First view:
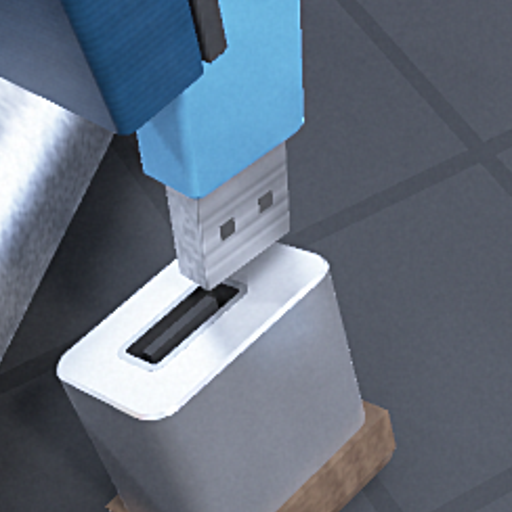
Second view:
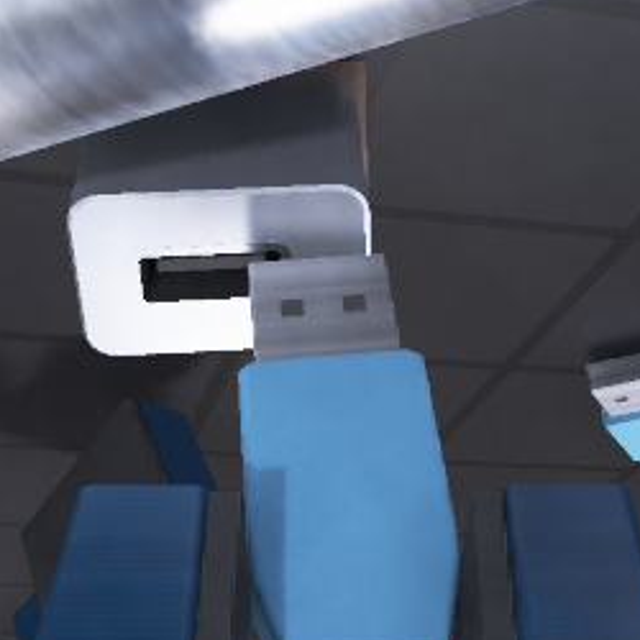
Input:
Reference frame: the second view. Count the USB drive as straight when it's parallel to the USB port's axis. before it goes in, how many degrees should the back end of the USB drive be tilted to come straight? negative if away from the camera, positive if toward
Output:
+11°
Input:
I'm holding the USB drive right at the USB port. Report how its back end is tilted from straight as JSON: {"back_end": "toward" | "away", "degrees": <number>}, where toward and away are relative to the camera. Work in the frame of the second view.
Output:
{"back_end": "away", "degrees": 11}
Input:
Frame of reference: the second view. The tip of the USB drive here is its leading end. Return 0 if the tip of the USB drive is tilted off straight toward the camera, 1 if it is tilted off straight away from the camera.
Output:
0
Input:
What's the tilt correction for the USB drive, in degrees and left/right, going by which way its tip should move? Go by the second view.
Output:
4° right
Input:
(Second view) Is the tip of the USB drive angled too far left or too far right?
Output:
Too far left
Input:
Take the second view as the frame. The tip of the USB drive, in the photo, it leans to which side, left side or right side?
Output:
left
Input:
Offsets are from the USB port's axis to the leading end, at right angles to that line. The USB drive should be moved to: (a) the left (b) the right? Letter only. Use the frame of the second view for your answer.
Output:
a
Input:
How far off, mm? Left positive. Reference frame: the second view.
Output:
-9.3 mm
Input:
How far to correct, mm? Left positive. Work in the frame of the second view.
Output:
9.3 mm
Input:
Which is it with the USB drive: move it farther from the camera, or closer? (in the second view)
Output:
Move it farther from the camera, 1.5 mm.
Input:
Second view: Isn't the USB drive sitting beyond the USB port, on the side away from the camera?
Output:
No
